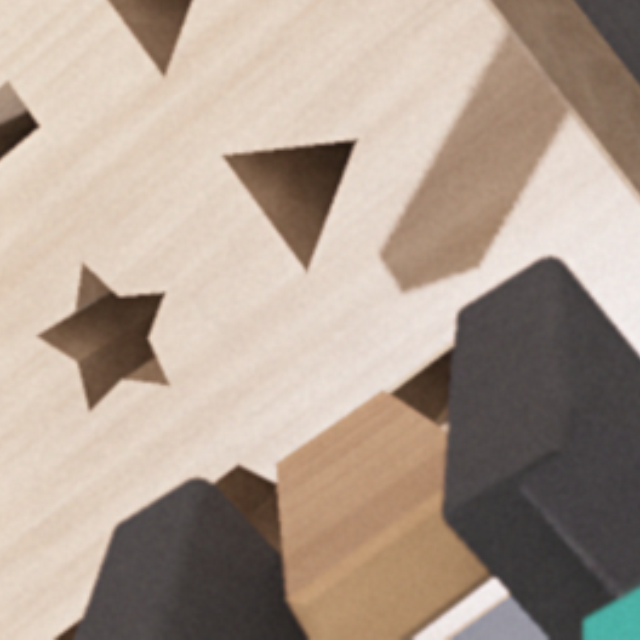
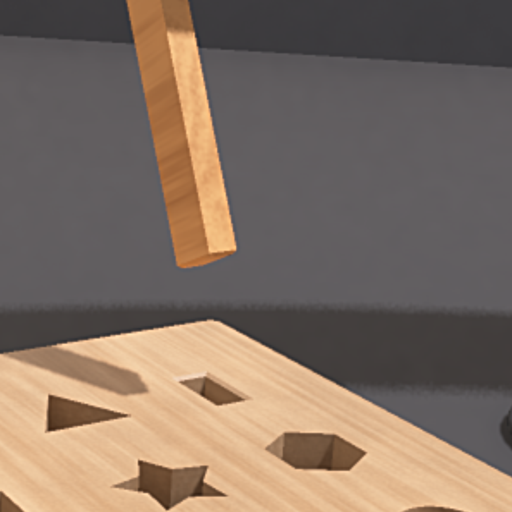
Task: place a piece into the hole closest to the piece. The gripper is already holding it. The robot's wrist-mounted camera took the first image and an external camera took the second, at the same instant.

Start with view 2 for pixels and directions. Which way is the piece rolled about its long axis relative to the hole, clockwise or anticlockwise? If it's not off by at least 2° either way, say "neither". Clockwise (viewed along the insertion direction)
clockwise

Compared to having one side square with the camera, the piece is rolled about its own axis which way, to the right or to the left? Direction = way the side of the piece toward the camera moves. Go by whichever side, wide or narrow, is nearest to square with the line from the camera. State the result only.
right

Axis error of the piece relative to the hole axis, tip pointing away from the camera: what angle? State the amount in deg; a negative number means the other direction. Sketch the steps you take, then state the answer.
If it were straight, the piece would be seen about 73° from end-on
It's seen about 96° from end-on
Its rear end leans 96 - 73 = 23° further from the camera, so its tip points nearer to the camera
So: -23

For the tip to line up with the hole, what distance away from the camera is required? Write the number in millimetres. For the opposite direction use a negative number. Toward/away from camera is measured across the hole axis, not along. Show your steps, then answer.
View 2: tip at (206, 261), hole at (211, 388)
View 1: tip at (343, 448), hole at (442, 390)
Let g be the gap along the axis, d the offset away from view 2's camera, and s the offset to the right in view 2
s ≈ -3.1 mm
In view 2 it looks 29.0 mm out along the axis: 0.93 g + 0.37 d = 29.0
In view 1 it looks 13.7 mm out along the axis: 0.4 g - 0.6 d + 0.69 s = 13.7
Solving: g = 32.9 mm, d = -4.4 mm
So: +4.4

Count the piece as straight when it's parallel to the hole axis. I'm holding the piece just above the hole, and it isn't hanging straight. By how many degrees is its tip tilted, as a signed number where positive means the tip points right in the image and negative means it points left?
15°

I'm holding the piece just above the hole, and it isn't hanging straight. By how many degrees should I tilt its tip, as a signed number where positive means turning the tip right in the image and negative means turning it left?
-15°
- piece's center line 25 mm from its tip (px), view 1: (354, 467)
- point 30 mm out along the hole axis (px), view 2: (219, 268)
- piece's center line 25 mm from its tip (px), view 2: (186, 155)
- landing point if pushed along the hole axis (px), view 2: (198, 393)
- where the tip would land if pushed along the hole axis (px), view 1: (414, 369)

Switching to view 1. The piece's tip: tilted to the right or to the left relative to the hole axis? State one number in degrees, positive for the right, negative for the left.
-21

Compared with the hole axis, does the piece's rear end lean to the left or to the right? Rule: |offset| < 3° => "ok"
right
